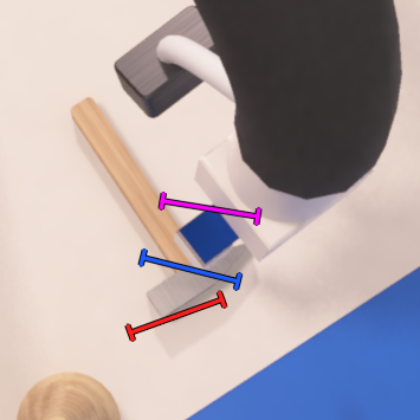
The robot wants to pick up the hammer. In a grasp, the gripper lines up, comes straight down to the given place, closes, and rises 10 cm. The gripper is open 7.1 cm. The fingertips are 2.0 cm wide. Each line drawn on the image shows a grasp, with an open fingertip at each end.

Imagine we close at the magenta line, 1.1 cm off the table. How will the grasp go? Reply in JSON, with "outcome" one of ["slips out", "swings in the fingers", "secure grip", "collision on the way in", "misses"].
{"outcome": "collision on the way in"}
